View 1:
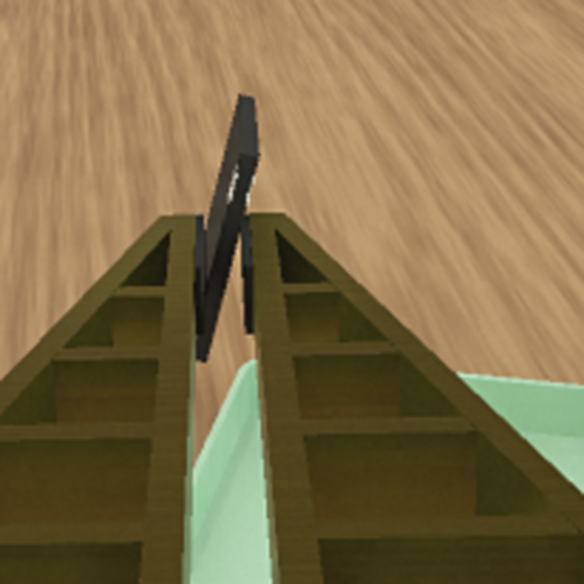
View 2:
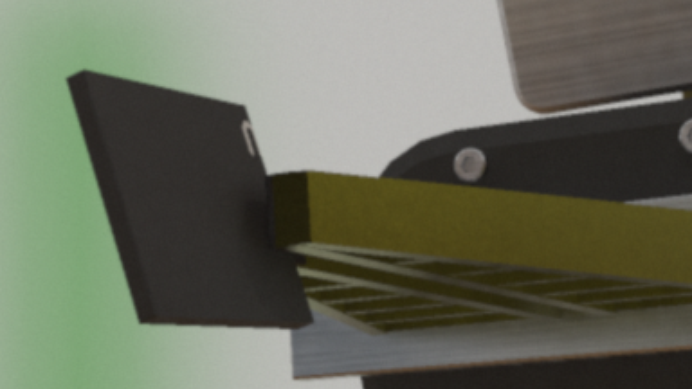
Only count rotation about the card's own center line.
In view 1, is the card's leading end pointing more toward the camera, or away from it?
away
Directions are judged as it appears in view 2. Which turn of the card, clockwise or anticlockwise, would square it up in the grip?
clockwise
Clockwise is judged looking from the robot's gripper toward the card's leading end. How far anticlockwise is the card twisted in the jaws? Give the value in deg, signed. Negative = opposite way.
-15
